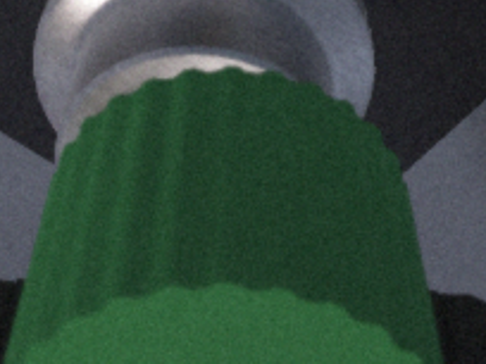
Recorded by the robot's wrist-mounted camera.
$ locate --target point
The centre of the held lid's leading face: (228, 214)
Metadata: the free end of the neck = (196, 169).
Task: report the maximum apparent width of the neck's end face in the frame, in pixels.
275
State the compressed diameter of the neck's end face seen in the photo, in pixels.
216
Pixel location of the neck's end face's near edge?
(201, 55)
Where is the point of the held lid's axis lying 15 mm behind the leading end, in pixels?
(226, 316)
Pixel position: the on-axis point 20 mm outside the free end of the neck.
(188, 294)
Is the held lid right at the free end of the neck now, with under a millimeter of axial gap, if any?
No
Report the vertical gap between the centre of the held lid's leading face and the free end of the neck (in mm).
8
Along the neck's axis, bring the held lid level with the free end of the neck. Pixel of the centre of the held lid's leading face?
(230, 169)
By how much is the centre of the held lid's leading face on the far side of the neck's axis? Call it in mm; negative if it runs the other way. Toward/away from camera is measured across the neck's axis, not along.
0
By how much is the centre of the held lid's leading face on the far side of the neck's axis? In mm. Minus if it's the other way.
0
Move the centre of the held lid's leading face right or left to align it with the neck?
Left
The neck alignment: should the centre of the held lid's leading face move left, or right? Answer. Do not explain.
Left
